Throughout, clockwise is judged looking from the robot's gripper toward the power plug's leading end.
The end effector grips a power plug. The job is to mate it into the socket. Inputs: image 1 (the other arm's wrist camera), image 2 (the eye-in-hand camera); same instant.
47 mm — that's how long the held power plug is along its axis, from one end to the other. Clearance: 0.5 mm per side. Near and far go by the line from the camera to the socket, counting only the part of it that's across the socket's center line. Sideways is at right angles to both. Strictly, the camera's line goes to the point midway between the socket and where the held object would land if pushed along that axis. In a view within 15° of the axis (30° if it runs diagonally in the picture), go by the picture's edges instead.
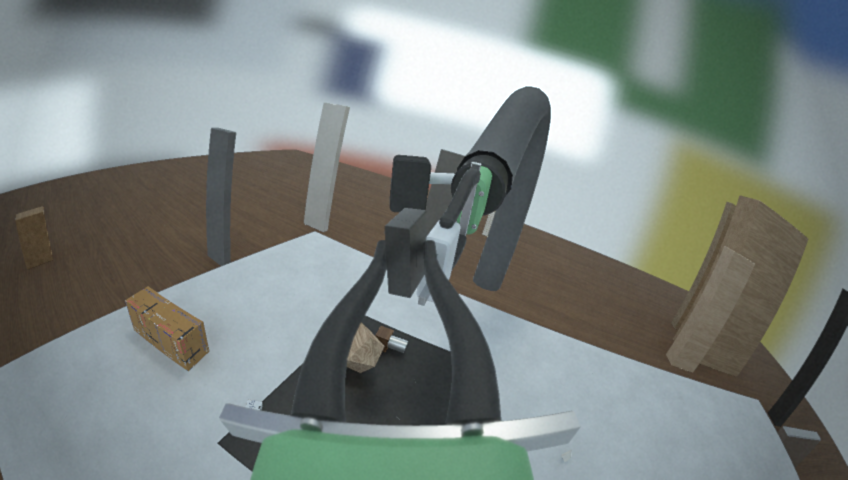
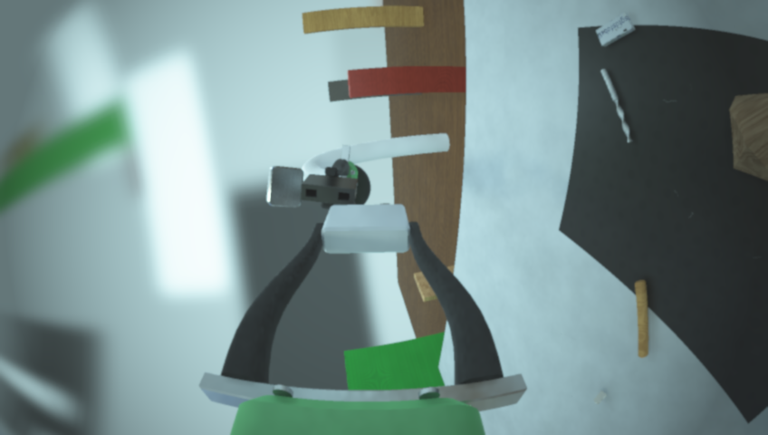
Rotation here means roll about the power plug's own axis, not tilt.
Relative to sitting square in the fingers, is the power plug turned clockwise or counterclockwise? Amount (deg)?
0°
